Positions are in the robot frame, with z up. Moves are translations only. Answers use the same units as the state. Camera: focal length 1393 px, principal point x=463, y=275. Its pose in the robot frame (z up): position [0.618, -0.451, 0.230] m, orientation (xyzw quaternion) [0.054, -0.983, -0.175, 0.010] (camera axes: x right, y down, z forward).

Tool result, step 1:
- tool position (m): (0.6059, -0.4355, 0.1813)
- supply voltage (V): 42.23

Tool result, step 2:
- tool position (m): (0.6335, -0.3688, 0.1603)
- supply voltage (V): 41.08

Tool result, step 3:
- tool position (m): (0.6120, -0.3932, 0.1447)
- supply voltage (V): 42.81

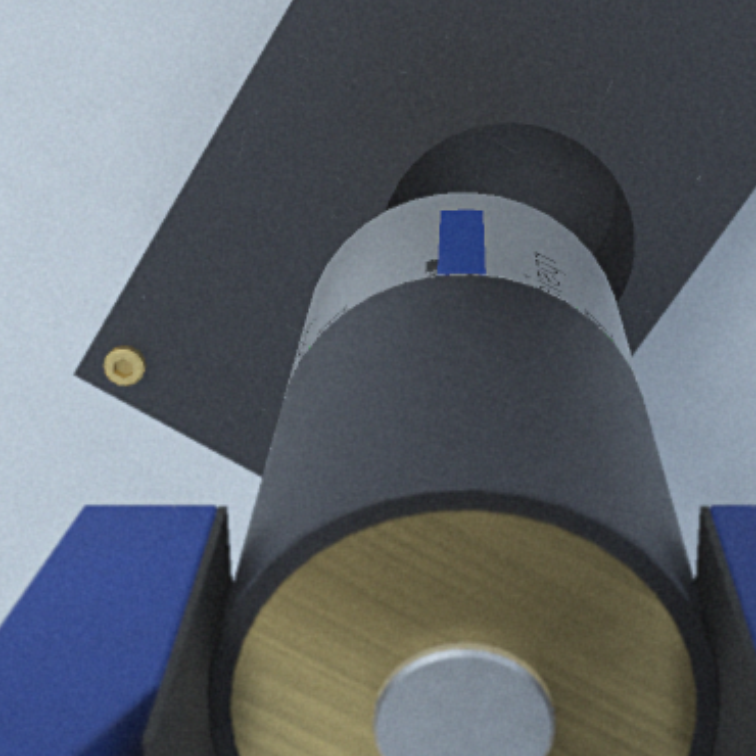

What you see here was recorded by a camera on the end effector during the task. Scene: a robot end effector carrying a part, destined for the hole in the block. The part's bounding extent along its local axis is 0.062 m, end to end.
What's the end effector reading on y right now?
-0.3932
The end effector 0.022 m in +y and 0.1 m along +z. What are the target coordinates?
(0.6120, -0.3712, 0.2447)
